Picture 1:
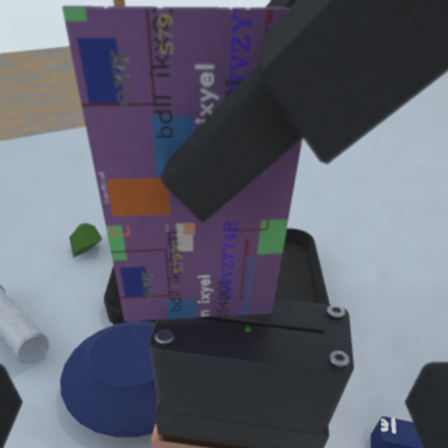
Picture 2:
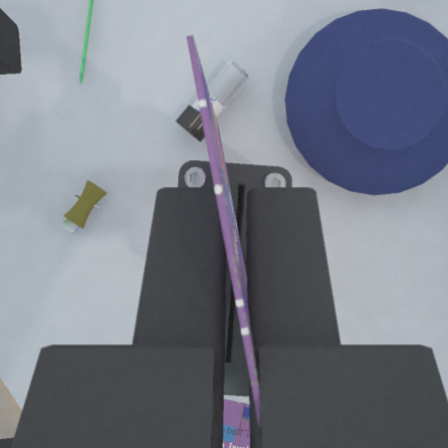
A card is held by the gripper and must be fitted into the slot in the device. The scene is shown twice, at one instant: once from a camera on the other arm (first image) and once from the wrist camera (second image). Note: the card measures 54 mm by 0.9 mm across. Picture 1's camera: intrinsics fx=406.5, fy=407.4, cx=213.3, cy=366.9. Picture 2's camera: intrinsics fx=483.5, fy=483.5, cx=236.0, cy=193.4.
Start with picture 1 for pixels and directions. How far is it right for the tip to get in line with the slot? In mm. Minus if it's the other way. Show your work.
Tip at (199, 316), slot at (249, 322)
Gap along the axis ≈ 1.2 mm
Pushed straight in, it lands at (199, 319)
Its miss has a component of 49.8 px left
Scale that way ≈ 2.71 px/mm
Offset = 49.8 / 2.71 = 18.4 mm
Answer: 18.4
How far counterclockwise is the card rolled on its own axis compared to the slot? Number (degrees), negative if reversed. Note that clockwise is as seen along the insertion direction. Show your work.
Across its tip, its midline runs from (128, 320) to (267, 312)
Matched to the slot, that would run from (131, 308) to (269, 325)
So it's rolled about 15° counterclockwise
Answer: 15
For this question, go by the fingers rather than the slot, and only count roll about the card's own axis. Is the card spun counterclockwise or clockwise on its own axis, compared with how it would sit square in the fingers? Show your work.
Across its tip, its midline runs from (128, 320) to (267, 312)
Square in the fingers, that would run from (130, 311) to (269, 321)
So it's rolled about 11° counterclockwise
Answer: Counterclockwise
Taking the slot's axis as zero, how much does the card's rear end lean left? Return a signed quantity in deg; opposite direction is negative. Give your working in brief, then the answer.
Tip at (199, 316)
50 mm back along its center line: (198, 181)
If it were straight, that would be at (198, 181)
The difference has a component of 0.0 px right
At about 3.66 px/mm, that's 0.0 / 3.66 = 0.0 mm
Its rear end leans asin(0.0 / 50) = 0° that way
Answer: 0
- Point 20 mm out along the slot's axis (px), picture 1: (254, 278)
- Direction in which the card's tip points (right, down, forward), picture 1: [-0.02, 0.64, 0.77]
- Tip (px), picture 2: (233, 214)
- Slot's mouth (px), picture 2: (234, 274)
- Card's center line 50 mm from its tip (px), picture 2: (232, 226)
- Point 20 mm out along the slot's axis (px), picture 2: (234, 287)
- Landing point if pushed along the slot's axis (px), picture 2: (233, 214)
